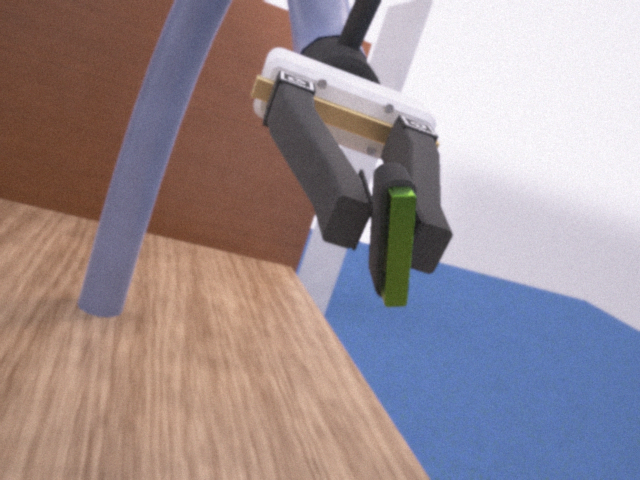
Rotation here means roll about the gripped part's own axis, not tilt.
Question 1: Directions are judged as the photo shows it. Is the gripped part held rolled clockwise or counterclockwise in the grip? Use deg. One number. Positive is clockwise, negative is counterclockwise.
-20
